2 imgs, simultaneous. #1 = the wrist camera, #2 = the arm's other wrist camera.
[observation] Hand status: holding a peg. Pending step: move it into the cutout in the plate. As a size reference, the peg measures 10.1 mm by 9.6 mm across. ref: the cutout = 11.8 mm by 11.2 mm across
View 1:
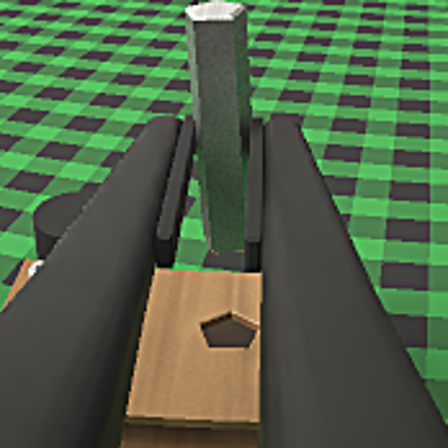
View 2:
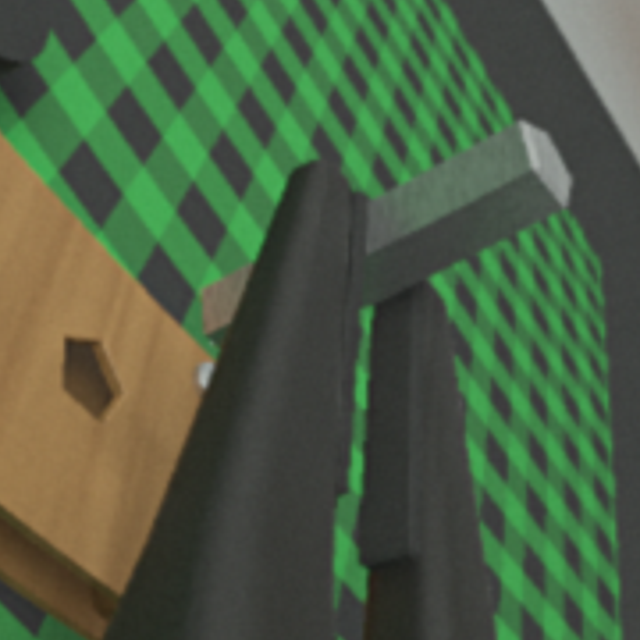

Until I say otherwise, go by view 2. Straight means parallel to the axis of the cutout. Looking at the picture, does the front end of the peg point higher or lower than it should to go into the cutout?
lower

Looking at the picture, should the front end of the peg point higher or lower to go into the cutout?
higher

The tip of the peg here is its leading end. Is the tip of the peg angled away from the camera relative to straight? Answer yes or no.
yes
